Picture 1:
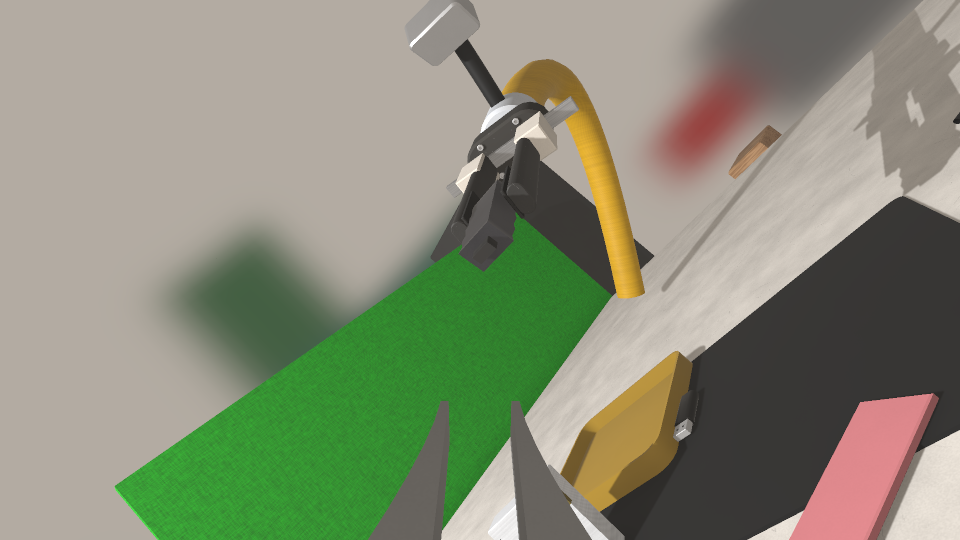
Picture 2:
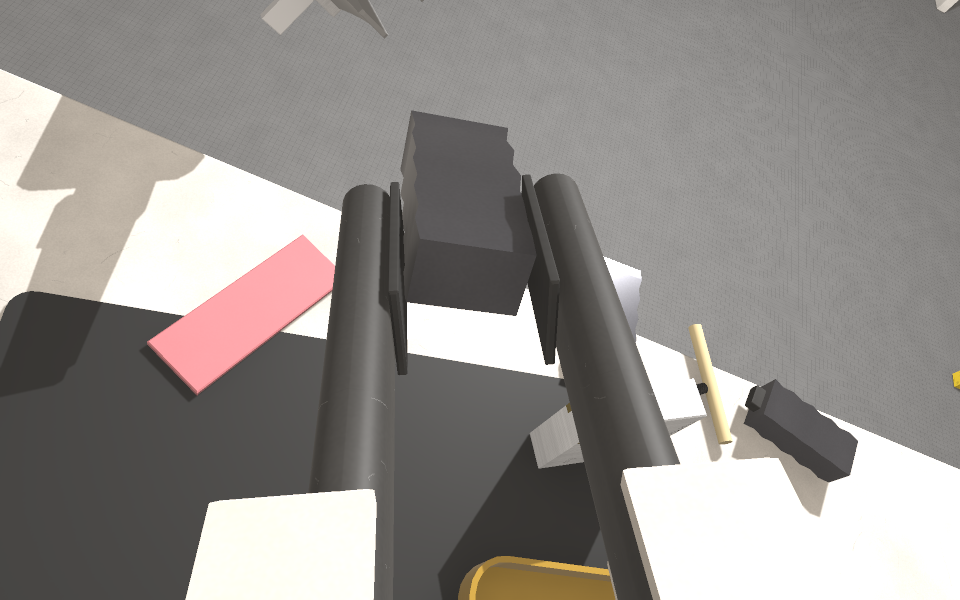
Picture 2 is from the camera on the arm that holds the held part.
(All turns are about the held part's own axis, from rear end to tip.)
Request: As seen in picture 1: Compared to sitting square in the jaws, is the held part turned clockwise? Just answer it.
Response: no
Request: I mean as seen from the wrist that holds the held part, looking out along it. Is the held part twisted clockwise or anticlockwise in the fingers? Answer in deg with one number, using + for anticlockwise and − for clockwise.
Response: -14.1
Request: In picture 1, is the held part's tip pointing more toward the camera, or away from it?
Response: toward
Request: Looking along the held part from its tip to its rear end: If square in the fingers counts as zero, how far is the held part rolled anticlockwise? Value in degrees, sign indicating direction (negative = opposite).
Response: +14.1
